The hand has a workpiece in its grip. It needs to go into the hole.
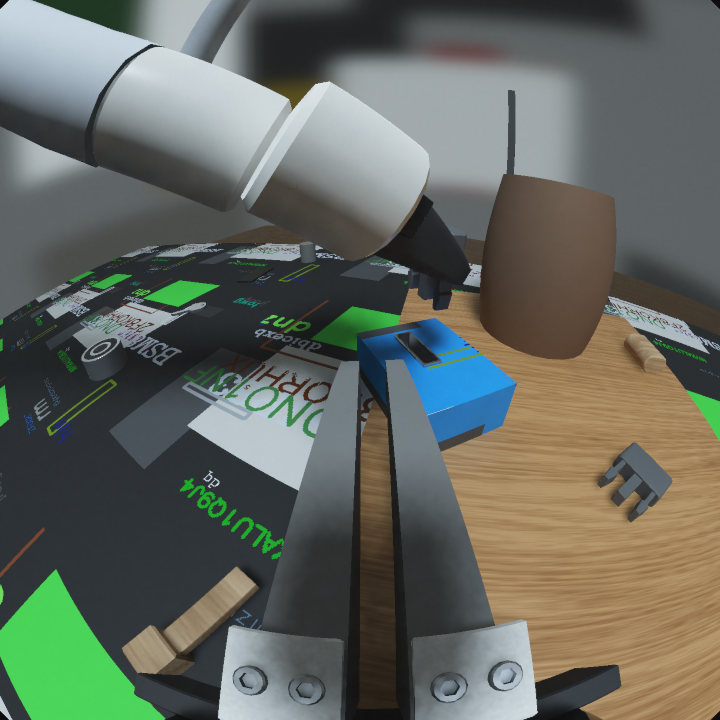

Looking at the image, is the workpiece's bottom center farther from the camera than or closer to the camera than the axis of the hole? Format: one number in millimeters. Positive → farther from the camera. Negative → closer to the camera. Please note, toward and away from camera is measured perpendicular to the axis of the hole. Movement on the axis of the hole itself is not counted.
3.0
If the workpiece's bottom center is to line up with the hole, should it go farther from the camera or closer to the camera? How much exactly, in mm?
Closer, 3.0 mm
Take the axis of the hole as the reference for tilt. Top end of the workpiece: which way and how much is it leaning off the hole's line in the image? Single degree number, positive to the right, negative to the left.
4°
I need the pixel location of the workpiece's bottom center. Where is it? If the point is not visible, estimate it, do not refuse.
(426, 297)
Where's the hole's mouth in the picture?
(416, 346)
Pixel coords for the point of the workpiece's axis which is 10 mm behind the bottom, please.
(429, 279)
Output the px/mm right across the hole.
1.8
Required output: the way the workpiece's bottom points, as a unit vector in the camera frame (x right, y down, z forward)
[-0.04, 0.79, 0.61]
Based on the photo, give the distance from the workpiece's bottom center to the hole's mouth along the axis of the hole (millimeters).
28.9 mm
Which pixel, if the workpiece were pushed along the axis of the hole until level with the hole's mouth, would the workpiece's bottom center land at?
(422, 344)
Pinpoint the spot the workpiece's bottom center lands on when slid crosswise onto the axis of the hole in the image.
(420, 298)
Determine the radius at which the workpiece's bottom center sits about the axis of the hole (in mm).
4.5 mm
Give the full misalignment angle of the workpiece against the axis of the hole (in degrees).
5°
